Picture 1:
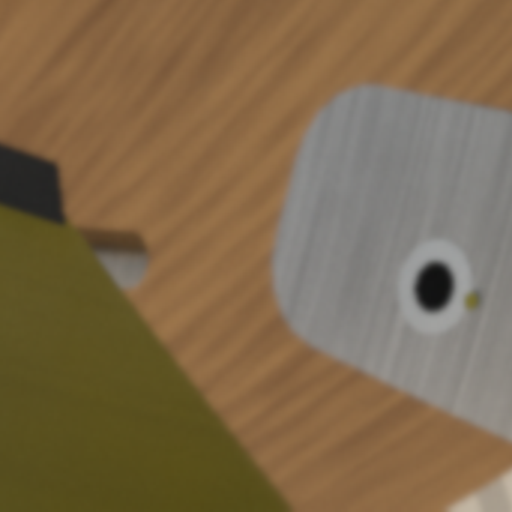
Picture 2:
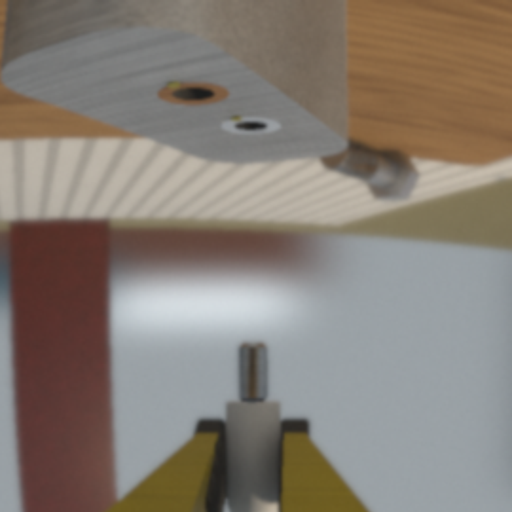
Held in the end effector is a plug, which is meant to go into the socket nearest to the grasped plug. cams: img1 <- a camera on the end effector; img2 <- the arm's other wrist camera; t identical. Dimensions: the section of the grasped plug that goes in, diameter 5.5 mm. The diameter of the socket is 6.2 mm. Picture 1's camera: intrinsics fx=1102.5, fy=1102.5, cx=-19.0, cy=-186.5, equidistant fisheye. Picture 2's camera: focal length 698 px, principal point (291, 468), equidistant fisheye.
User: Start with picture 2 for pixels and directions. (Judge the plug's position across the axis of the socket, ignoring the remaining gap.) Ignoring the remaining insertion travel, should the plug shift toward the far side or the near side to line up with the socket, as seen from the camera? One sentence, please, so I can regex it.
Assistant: It should shift toward the near side.

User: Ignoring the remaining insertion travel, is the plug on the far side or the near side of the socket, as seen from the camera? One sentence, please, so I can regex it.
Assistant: It is on the far side.

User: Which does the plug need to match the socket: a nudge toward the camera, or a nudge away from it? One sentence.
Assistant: It needs a nudge toward the camera.

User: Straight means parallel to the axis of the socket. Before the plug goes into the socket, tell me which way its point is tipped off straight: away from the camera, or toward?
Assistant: Away

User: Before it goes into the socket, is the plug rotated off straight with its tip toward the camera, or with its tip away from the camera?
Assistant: It's rotated with its tip away from the camera.
